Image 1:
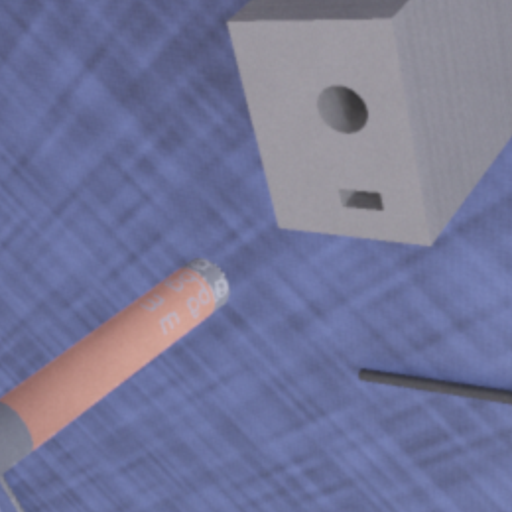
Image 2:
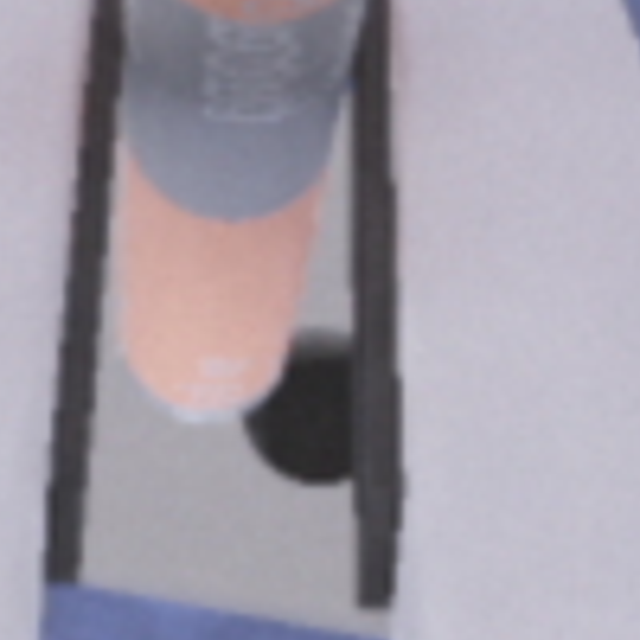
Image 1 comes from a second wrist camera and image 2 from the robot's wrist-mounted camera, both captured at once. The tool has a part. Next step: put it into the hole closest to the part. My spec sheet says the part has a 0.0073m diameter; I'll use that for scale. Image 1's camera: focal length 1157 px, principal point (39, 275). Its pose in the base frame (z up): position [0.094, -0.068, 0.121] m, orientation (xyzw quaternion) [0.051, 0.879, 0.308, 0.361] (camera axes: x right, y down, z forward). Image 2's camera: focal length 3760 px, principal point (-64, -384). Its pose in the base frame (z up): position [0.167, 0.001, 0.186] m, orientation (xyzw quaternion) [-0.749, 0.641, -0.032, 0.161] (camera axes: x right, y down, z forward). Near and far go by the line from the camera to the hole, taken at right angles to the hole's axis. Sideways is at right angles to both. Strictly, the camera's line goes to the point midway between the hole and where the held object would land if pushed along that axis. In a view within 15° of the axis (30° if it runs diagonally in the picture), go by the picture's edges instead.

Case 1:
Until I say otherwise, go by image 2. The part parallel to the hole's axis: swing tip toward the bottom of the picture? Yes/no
no
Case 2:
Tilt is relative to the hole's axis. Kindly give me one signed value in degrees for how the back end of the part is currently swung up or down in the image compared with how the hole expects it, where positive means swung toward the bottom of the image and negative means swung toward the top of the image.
-6°
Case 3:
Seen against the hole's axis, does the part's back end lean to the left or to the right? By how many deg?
7 degrees right
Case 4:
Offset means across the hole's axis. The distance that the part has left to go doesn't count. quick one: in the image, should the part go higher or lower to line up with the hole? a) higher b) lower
a
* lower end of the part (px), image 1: (212, 278)
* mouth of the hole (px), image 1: (342, 109)
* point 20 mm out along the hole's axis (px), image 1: (279, 178)
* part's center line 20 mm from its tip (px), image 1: (111, 353)
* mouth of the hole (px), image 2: (319, 406)
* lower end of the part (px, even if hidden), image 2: (201, 341)
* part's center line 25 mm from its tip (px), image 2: (218, 203)
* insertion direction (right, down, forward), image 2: [0.16, 0.28, 0.95]
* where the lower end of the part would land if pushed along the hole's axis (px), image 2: (272, 419)
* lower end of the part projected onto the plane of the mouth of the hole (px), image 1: (351, 123)
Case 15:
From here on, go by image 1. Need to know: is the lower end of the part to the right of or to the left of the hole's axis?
right
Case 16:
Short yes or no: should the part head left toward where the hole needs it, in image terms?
Yes
